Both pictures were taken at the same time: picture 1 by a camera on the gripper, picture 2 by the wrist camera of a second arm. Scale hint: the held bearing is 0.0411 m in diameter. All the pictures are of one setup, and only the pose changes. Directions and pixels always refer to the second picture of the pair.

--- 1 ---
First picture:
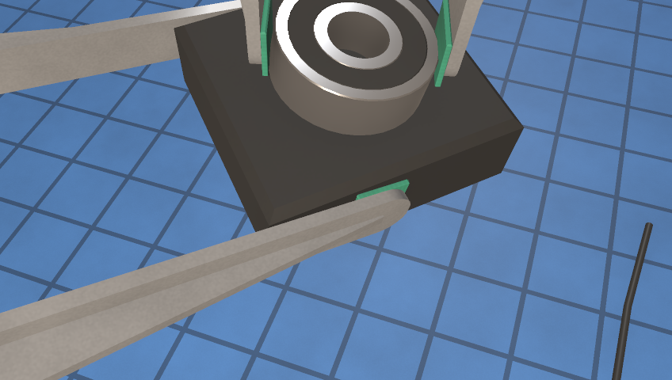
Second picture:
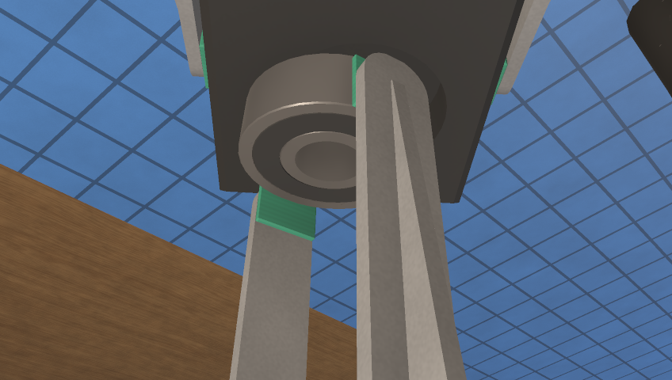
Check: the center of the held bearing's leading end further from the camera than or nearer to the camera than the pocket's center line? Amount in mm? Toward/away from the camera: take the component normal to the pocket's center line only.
3.4 mm nearer
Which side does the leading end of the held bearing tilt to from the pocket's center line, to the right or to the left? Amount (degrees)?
3° right
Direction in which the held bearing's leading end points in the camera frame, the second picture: [0.06, -0.84, 0.54]

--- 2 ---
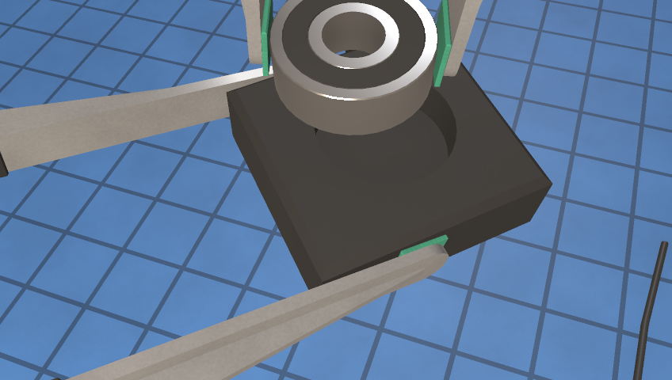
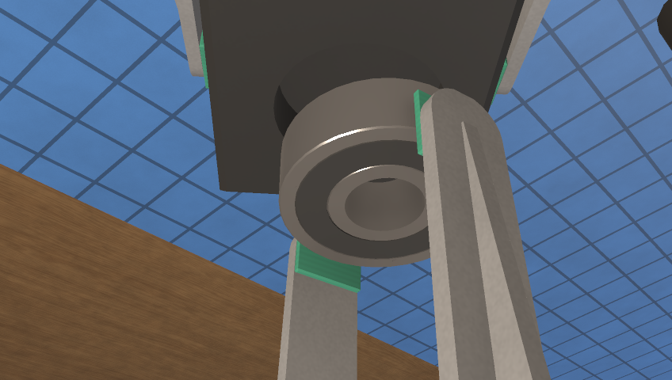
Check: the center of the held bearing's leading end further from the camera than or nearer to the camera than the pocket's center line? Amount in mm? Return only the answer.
10.5 mm nearer
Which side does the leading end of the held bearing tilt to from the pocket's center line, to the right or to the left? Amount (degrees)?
2° left
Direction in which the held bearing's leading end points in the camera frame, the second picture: [-0.02, -0.74, 0.68]

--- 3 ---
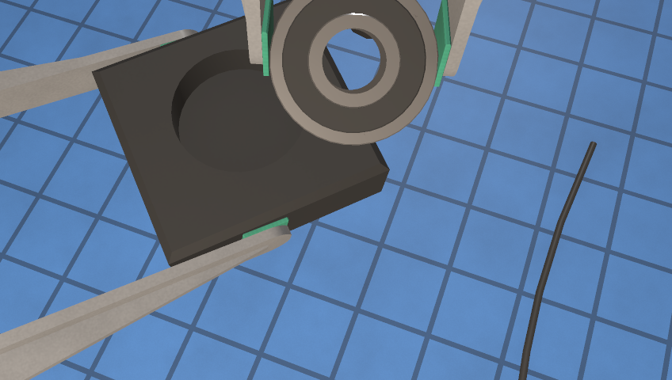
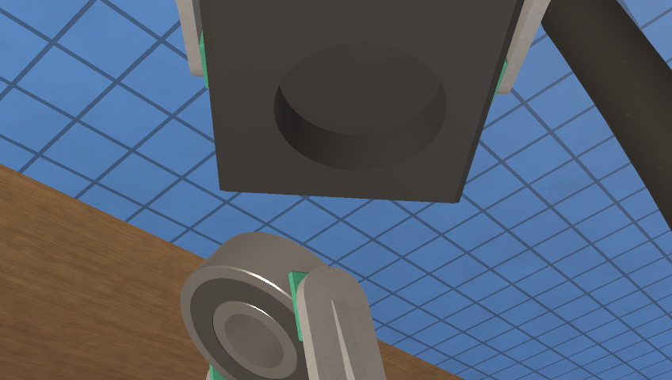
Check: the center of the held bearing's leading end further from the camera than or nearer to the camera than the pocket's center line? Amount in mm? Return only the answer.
27.8 mm further
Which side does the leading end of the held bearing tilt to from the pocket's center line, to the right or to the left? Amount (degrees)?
27° right
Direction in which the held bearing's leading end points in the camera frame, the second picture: [0.46, -0.50, 0.74]

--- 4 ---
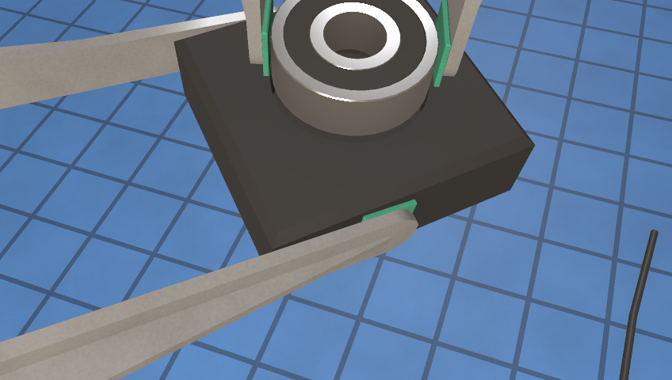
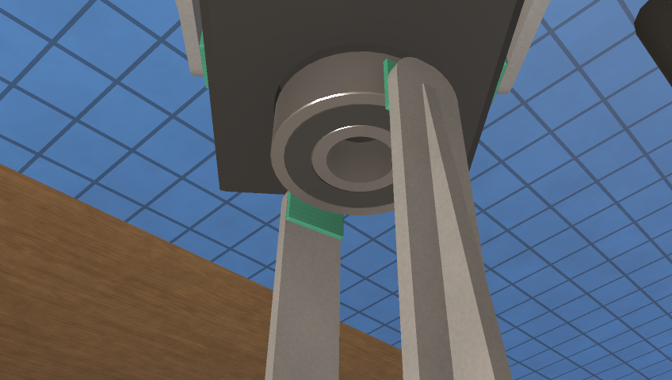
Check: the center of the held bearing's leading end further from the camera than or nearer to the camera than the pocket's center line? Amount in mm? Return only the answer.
0.0 mm
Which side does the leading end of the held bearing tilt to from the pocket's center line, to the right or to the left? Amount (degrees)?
0°
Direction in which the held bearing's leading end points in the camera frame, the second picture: [0.02, -0.76, 0.65]

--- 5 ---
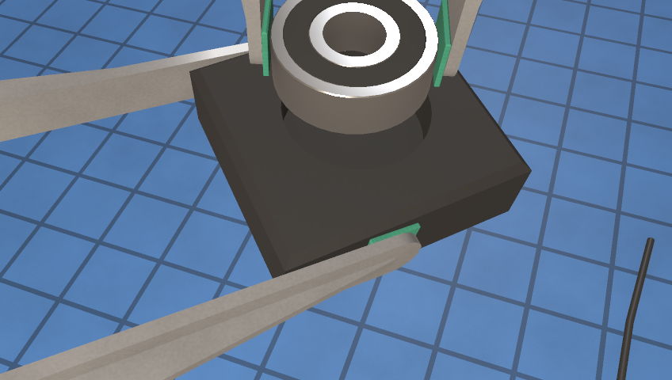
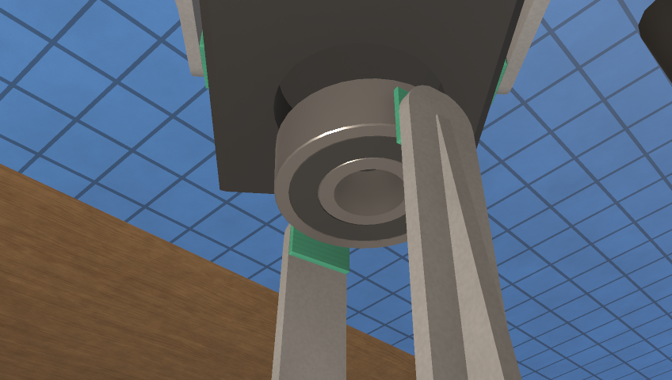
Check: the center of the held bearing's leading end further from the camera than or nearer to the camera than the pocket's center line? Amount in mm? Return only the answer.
2.1 mm nearer
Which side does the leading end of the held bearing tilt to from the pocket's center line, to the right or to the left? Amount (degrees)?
3° left
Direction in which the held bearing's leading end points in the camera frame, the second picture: [-0.03, -0.76, 0.65]
